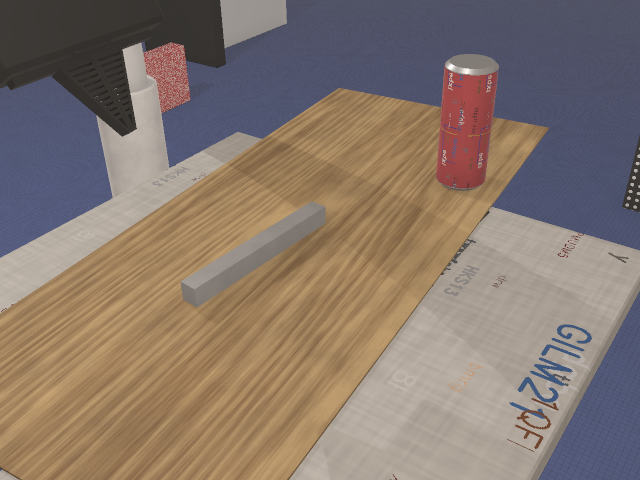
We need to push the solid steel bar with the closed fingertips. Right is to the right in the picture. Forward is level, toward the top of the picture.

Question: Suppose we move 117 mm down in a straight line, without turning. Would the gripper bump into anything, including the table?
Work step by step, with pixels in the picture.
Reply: Path of the gripper's tip: (129, 132) to (151, 255)
Height above the table: 140 mm to 24 mm
Nothing is in the way.
Answer: No
